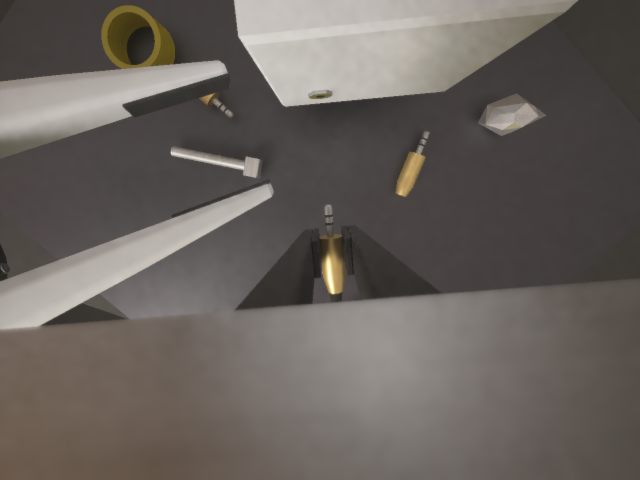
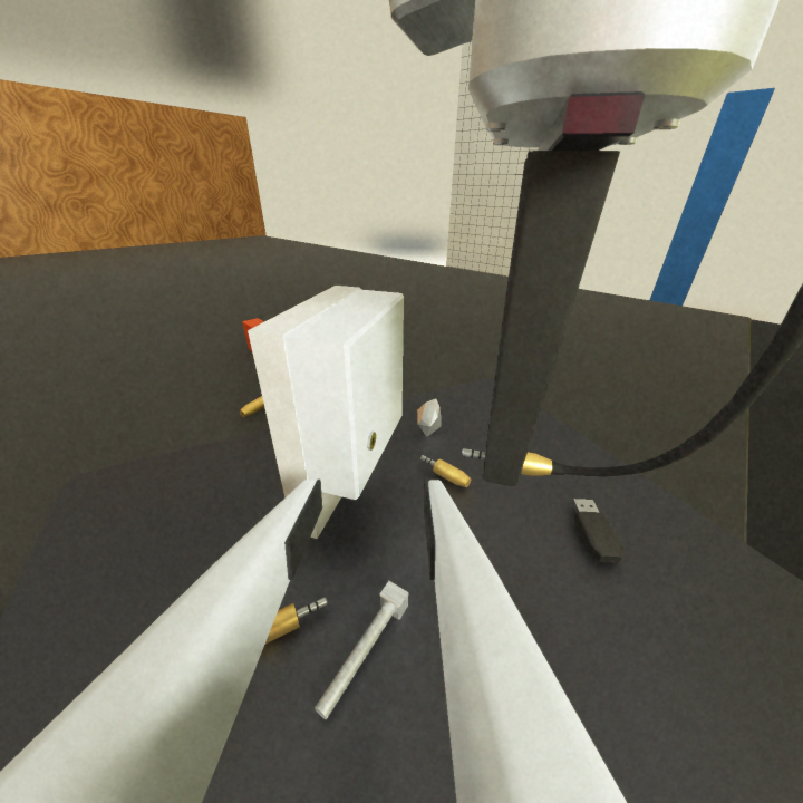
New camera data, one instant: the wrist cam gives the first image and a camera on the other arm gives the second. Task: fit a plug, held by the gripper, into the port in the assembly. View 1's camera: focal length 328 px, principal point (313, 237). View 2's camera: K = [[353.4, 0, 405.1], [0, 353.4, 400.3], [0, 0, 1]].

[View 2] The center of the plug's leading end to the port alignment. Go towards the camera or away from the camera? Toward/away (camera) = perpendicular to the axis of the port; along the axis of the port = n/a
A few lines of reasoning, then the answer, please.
View 2: tip at (462, 451), port at (373, 441)
View 1: tip at (327, 204), port at (320, 96)
Let g be the gap along the axis, d the offset away from view 2's camera, and s the offset downward in view 2
s ≈ -2.9 mm
In view 2 it looks 41.9 mm out along the axis: 0.96 g + 0.29 d = 41.9
In view 1 it looks -0.3 mm across the axis (right is positive): 0.77 d - 0.63 s = -0.3
Solving: g = 44.5 mm, d = -2.8 mm
Final answer: away
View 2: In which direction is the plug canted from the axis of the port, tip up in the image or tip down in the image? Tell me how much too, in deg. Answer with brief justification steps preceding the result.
Tip at (462, 451)
30 mm back along its center line: (528, 463)
If it were straight, that would be at (528, 464)
The difference has a component of 0.7 px up in the image
At about 2.24 px/mm, that's 0.7 / 2.24 = 0.3 mm
Its back end leans asin(0.3 / 30) = 1° that way, so its tip points down in the image
Final answer: down, 1 degree
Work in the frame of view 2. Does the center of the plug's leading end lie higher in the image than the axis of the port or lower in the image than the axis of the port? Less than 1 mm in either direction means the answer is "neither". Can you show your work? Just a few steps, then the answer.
Tip at (462, 451), port at (373, 441)
Gap along the axis ≈ 44.6 mm
Pushed straight in, it lands at (372, 435)
Its miss has a component of 5.9 px up in the image
Scale that way ≈ 2.02 px/mm
Offset = 5.9 / 2.02 = 2.9 mm
Final answer: higher
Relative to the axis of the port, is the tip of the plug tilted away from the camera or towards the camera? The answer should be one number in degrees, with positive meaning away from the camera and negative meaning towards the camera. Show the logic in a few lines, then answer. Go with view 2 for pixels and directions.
If it were straight, the plug would be seen about 87° from end-on
It's seen about 88° from end-on
Its back end leans 88 - 87 = 1° away from the camera, so its tip points towards the camera
Final answer: -1
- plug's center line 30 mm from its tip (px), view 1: (333, 271)
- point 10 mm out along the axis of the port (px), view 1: (322, 121)
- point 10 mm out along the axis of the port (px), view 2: (391, 444)
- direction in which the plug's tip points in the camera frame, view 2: [-0.97, -0.15, 0.21]
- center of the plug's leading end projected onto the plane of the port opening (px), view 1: (319, 94)
